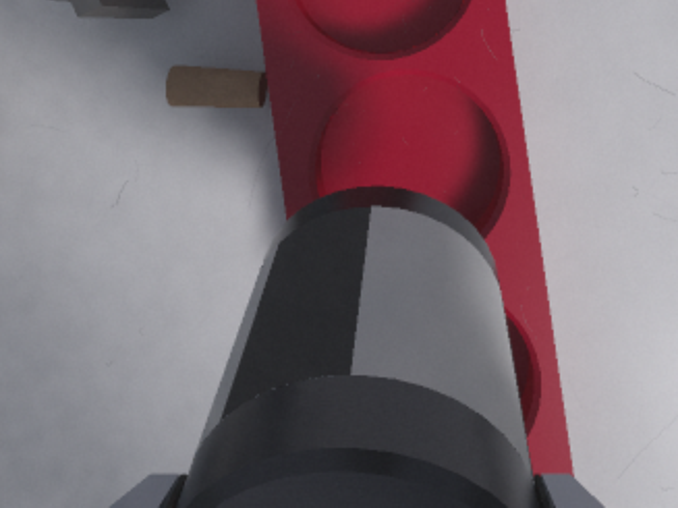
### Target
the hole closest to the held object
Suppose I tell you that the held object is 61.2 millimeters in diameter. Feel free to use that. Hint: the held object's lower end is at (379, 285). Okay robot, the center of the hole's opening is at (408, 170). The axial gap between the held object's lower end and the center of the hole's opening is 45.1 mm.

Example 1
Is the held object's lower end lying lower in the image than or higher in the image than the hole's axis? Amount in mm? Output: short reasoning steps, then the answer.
Leading end at (379, 285), hole at (408, 170)
Gap along the axis ≈ 45.1 mm
Pushed straight in, it lands at (389, 231)
Its miss has a component of 61.2 px toward the bottom of the picture
Scale that way ≈ 3.06 px/mm
Offset = 61.2 / 3.06 = 20.0 mm
=> 20.0 mm lower
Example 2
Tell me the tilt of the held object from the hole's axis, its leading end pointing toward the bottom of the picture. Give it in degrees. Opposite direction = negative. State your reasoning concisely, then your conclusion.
Leading end at (379, 285)
50 mm back along its center line: (364, 467)
If it were straight, that would be at (361, 392)
The difference has a component of 81.9 px toward the bottom of the picture
At about 5.43 px/mm, that's 81.9 / 5.43 = 15.1 mm
Its rear end leans asin(15.1 / 50) = 18° that way, so its leading end points toward the top of the picture
=> -18
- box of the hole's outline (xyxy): [314, 75, 504, 265]
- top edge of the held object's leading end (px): (377, 188)
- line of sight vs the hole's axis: 12°
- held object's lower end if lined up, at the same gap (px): (404, 208)
